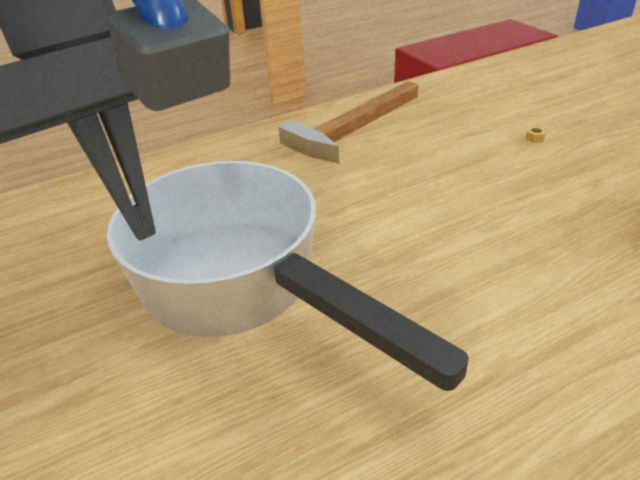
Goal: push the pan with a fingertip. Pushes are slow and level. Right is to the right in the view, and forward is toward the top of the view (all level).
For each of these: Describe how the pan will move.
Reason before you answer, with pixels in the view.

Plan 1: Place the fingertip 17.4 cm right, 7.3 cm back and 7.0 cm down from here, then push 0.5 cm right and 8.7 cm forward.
Center of mass: [227, 257]
Path: [467, 411] to [447, 297]
Looking along the push, its line passes 16.5 cm right of the center of mass.
Pushing on the right turns it counterclockwise.
Answer: It slides, and turns counterclockwise by about 15° (seen from above).
